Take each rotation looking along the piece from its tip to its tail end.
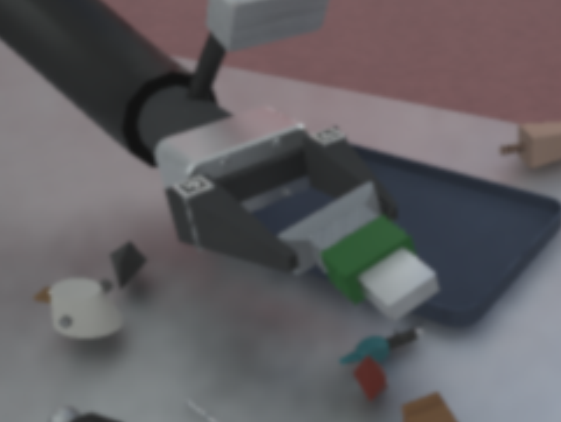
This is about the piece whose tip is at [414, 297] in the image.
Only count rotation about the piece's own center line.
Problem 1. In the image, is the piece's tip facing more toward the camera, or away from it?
Toward
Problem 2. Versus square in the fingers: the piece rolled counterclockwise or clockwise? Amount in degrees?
Counterclockwise, 11 degrees
